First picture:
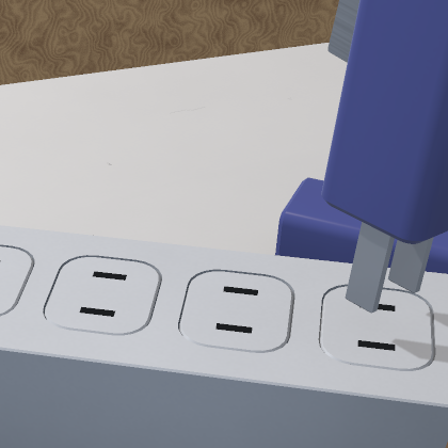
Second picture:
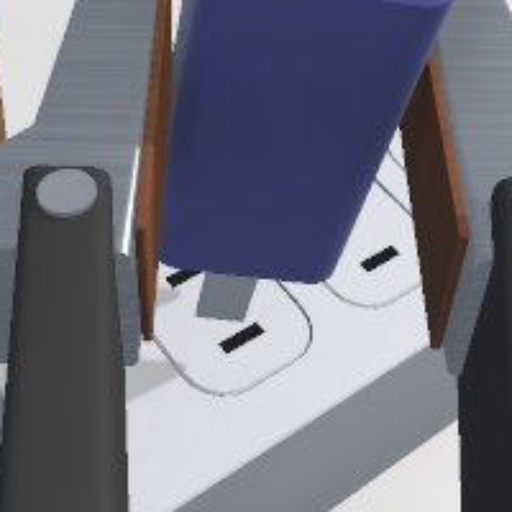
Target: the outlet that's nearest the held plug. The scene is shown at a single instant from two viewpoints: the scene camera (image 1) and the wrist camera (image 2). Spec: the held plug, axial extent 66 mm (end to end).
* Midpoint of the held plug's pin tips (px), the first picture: (382, 296)
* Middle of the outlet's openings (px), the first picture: (377, 325)
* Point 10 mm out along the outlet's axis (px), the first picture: (384, 282)
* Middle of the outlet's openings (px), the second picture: (214, 304)
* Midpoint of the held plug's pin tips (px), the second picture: (221, 274)
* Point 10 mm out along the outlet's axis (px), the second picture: (224, 261)
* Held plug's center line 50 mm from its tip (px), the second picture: (295, 16)
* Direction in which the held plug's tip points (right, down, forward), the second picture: [-0.14, 0.63, 0.76]
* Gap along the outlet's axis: 6.9 mm
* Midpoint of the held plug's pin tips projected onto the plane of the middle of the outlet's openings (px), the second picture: (214, 304)
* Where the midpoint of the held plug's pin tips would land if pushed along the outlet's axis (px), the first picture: (376, 325)

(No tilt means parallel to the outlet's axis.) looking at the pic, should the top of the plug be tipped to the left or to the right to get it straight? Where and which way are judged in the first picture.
left

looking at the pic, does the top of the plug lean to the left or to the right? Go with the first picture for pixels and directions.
right

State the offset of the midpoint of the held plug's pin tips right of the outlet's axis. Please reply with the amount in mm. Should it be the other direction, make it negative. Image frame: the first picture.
0.0

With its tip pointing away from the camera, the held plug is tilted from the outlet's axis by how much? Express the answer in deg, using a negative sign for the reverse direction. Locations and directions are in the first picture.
-5

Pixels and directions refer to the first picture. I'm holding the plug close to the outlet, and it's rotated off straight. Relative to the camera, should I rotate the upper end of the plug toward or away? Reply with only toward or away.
toward

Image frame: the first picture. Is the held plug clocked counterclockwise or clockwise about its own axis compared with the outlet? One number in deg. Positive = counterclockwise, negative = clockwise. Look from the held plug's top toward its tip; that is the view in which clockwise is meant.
-39

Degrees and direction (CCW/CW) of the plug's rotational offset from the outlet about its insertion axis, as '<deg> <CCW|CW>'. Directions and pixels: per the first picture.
39 CW

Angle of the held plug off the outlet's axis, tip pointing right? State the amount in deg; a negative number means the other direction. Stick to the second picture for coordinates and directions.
-1
